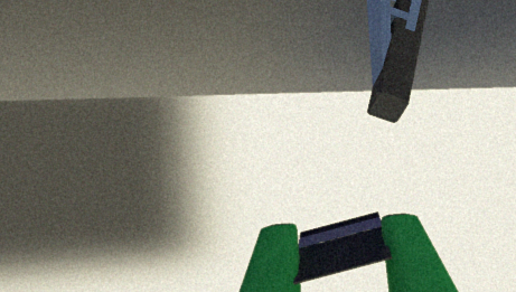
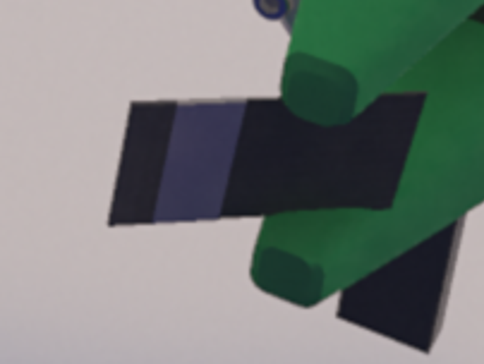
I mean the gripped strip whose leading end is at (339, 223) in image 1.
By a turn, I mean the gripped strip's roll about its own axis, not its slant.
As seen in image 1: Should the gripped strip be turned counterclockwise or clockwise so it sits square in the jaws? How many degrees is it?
clockwise, 10°

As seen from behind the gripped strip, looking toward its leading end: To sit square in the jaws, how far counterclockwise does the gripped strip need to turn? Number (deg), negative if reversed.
-10

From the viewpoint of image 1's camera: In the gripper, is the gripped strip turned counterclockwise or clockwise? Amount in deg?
counterclockwise, 10°

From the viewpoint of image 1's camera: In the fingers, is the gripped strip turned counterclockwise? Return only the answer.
yes
